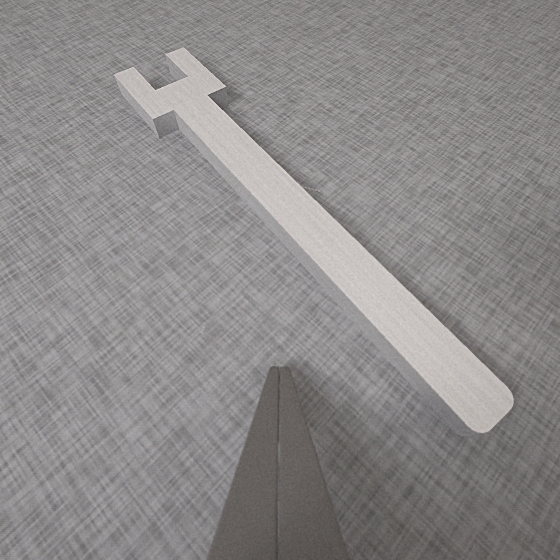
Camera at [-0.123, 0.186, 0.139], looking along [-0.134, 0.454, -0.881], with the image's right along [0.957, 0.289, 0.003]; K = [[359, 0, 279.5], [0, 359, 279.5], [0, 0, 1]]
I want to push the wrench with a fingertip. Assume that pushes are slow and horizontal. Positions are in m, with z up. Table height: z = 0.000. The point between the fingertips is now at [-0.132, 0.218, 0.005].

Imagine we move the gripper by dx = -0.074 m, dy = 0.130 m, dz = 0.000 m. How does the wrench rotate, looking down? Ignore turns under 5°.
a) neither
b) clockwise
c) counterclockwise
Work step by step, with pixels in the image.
The push goes from [279, 371] to [220, 113].
In the image, it goes mostly up.
The center of mass is at [261, 183].
The push's line passes left of the center of mass.
Pushing up, left of the center of mass, turns it clockwise.
Answer: b

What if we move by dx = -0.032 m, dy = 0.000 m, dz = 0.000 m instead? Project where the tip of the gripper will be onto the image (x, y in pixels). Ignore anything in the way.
[199, 347]

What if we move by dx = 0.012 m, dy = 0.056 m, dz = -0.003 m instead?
[342, 261]
